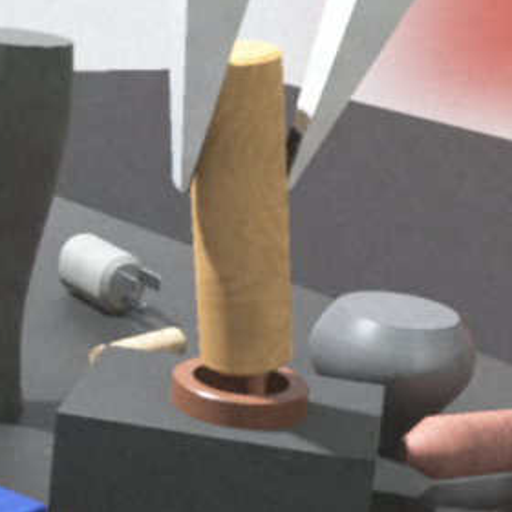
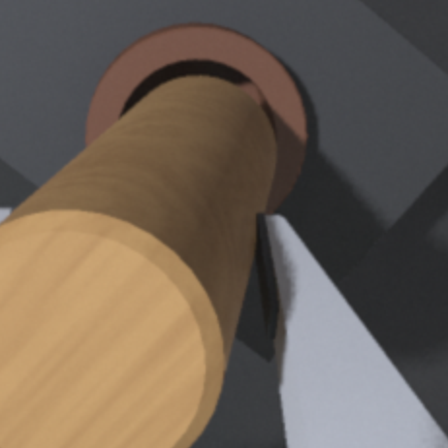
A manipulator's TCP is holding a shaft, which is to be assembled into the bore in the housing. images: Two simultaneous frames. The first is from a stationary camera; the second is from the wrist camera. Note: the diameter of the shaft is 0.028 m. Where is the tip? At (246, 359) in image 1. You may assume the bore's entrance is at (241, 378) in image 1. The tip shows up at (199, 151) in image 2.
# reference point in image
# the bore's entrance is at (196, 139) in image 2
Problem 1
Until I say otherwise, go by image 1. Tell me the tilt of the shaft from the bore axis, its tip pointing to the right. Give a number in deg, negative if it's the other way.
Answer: 8.8
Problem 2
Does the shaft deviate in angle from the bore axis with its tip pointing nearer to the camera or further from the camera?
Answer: further
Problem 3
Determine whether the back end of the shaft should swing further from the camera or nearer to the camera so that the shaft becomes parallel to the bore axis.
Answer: further
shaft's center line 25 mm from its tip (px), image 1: (243, 282)
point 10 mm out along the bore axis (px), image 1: (245, 347)
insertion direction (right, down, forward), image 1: [-0.11, 0.96, 0.25]
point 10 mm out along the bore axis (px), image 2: (198, 150)
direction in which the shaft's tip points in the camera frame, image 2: [0.18, -0.26, 0.95]
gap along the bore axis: 0.006 m
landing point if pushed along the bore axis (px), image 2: (198, 144)
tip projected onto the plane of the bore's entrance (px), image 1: (244, 379)
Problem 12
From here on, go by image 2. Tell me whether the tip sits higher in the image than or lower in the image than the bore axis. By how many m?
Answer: 0.001 m lower
